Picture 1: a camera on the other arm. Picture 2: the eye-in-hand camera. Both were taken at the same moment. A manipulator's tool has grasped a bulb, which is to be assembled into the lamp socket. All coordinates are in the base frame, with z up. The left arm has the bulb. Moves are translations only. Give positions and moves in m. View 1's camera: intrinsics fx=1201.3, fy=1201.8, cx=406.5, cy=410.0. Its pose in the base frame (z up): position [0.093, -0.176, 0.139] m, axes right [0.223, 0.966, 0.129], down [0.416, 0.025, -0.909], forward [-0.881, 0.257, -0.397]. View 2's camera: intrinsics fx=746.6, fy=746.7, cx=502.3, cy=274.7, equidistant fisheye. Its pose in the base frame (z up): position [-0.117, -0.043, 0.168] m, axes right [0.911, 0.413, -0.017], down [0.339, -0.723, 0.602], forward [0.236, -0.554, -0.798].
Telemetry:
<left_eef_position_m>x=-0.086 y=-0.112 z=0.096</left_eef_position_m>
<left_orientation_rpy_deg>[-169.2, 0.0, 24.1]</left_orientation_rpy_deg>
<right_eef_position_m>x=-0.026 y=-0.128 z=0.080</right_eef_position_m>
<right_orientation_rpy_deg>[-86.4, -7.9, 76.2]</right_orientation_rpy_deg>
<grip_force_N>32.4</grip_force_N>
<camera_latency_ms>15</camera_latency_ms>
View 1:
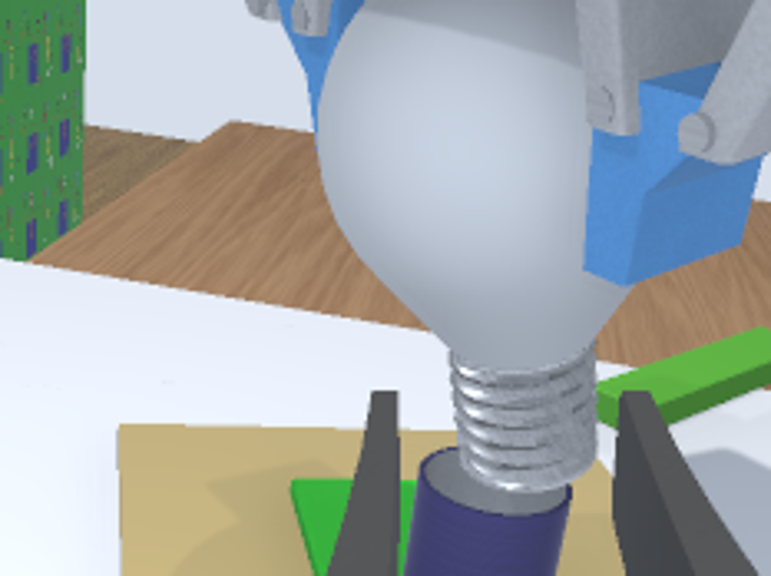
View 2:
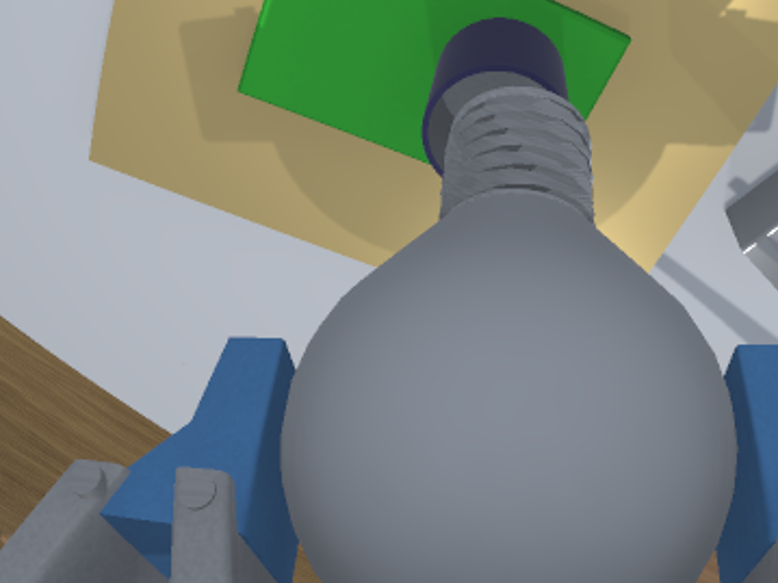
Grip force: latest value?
32.4 N
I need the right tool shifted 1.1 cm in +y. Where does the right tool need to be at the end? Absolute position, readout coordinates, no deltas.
x=-0.026 y=-0.117 z=0.080
